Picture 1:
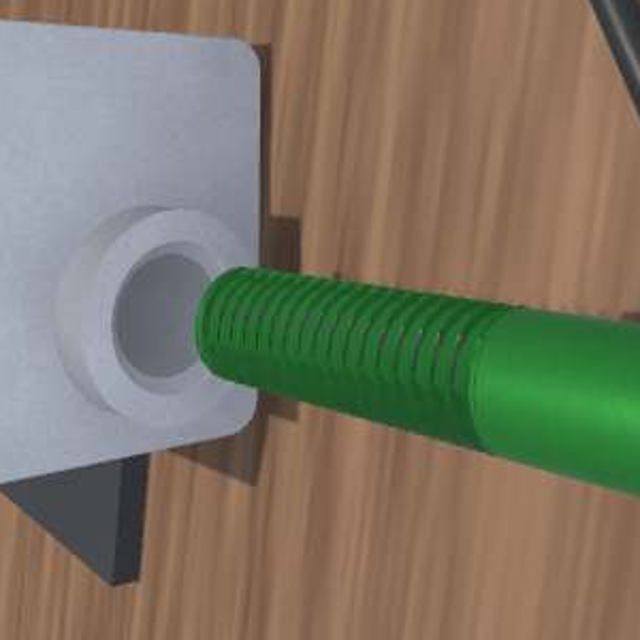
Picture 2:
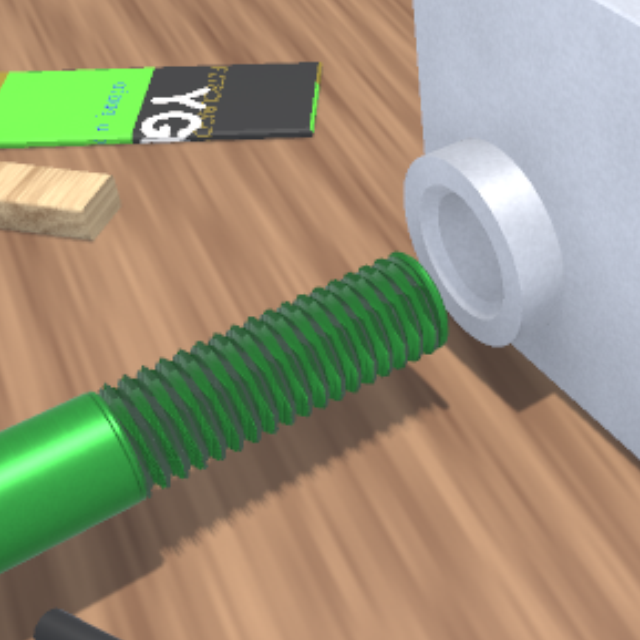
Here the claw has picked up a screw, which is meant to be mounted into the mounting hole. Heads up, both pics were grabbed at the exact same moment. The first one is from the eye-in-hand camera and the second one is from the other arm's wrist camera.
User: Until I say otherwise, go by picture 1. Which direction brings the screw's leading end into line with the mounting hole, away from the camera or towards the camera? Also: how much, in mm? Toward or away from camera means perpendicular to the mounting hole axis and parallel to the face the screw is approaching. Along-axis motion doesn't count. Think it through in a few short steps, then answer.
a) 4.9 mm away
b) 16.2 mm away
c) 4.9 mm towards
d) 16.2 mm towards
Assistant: Picture 1: tip at (238, 323), mounting hole at (176, 317)
Picture 2: tip at (420, 299), mounting hole at (460, 253)
Let g be the gap along the axis, d the offset away from picture 1's camera, and s the offset downward in picture 1
s ≈ -1.2 mm
In picture 1 it looks 8.3 mm out along the axis: 0.6 g + 0.8 d + 0.01 s = 8.3
In picture 2 it looks 8.1 mm out along the axis: 0.9 g + 0.37 d + 0.22 s = 8.1
Solving: g = 7.3 mm, d = 4.9 mm
So: c
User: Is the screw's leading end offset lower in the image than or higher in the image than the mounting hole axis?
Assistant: higher
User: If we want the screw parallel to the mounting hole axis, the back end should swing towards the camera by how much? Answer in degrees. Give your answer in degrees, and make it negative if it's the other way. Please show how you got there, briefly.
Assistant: If it were straight, the screw would be seen about 40° from end-on
It's seen about 39° from end-on
Its back end leans 40 - 39 = 1° towards the camera, so its tip points away from the camera
So: -1
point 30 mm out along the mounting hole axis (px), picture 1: (325, 354)
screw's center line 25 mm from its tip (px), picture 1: (369, 351)
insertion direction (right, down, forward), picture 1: [-0.62, 0.00, 0.79]
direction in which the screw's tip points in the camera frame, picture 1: [-0.61, 0.02, 0.79]
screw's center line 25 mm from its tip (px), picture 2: (267, 373)
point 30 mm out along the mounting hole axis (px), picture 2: (275, 338)
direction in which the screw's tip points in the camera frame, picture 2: [0.78, -0.41, 0.48]
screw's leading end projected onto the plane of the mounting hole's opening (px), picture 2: (460, 279)
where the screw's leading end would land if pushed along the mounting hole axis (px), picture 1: (206, 315)
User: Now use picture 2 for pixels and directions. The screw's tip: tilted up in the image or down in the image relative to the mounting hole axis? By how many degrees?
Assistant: 0 degrees
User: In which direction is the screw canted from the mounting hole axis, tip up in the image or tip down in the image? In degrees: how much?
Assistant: 0 degrees
